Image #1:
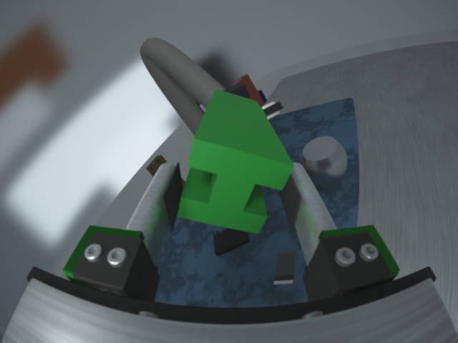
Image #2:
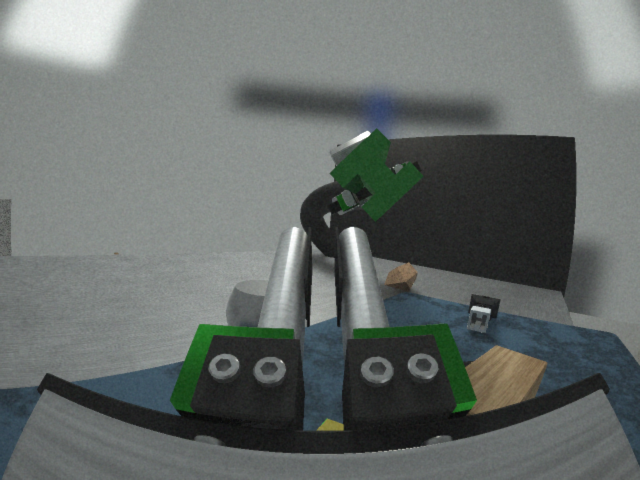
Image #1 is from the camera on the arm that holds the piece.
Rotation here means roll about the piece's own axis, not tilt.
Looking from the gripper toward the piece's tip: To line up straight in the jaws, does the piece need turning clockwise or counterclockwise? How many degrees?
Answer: Counterclockwise, 17°
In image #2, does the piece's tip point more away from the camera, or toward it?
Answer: Toward
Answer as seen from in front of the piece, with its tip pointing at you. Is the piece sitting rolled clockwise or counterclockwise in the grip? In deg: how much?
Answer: Counterclockwise, 17°
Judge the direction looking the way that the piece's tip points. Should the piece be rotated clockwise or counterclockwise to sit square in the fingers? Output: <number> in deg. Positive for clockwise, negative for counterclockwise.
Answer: -17
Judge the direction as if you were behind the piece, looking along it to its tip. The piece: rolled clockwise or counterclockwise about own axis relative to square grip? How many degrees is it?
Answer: Clockwise, 17°
